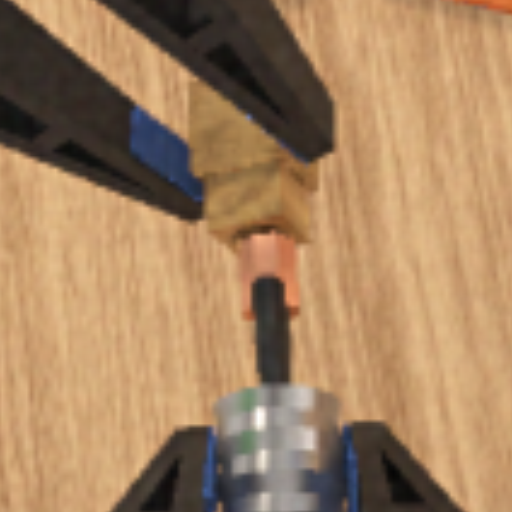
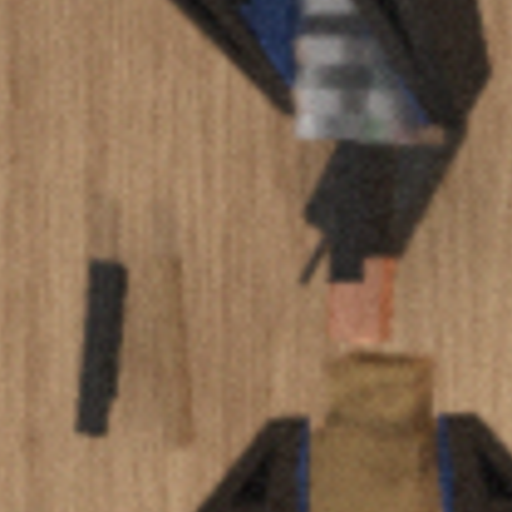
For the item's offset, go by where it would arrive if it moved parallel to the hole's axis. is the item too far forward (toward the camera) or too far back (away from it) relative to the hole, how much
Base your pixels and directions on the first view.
too far forward, 4 mm

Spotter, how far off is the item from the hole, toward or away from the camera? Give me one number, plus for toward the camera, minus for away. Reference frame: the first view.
+4 mm
